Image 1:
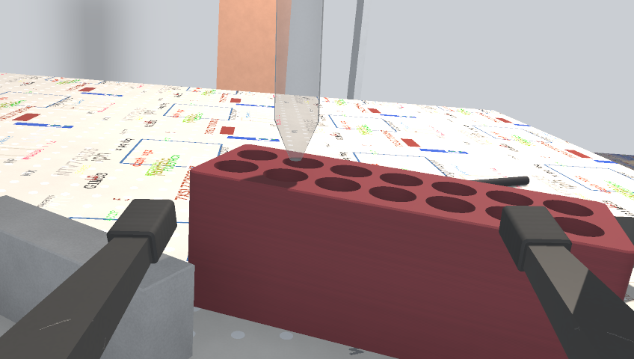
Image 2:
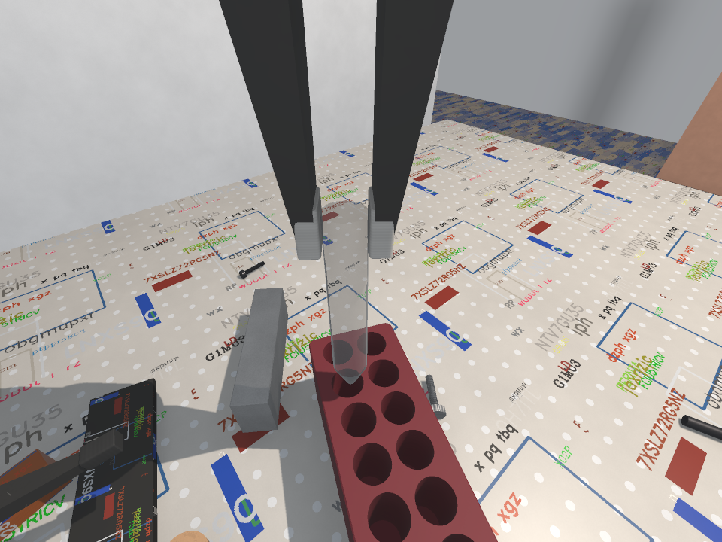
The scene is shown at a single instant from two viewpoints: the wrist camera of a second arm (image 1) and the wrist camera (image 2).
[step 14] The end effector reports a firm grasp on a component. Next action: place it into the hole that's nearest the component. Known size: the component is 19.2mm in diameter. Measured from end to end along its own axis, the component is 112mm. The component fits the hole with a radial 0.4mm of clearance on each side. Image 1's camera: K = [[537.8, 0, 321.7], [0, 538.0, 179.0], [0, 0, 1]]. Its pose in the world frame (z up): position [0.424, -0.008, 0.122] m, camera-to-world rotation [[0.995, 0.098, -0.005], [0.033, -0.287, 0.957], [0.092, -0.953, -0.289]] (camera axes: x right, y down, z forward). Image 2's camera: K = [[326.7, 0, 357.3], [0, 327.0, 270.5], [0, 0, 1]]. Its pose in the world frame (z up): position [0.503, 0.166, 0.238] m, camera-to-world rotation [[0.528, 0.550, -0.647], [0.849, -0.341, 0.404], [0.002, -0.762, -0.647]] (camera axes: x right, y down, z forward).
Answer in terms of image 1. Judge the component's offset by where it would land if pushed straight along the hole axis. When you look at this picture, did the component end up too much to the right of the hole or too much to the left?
right
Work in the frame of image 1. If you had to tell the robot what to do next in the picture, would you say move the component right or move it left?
I'd say move it left.
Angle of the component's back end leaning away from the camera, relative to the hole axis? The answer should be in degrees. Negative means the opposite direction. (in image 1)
1
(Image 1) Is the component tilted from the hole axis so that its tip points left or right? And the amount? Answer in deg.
right, 3°
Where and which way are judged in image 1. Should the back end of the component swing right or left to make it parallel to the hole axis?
right
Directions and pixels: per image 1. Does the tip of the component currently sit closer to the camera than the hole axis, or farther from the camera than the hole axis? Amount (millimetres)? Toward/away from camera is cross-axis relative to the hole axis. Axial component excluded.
0 mm
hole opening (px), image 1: (285, 174)
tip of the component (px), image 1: (295, 159)
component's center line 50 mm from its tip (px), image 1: (298, 41)
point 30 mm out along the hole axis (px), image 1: (290, 107)
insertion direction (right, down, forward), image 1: [-0.09, 0.95, 0.29]
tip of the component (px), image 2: (350, 380)
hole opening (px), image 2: (347, 382)
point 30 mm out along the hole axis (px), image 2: (346, 353)
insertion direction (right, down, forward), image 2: [0.00, 0.76, 0.65]
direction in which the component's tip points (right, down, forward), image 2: [0.01, 0.80, 0.61]
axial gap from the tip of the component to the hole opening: 7 mm
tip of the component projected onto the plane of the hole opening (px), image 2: (351, 387)
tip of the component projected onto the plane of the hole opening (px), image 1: (294, 175)
